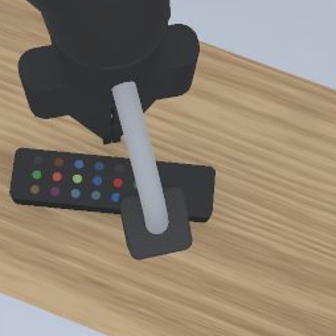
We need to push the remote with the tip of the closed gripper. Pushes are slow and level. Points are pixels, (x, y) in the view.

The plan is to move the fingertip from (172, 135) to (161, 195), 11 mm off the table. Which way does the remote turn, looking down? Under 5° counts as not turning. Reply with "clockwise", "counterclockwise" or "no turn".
clockwise
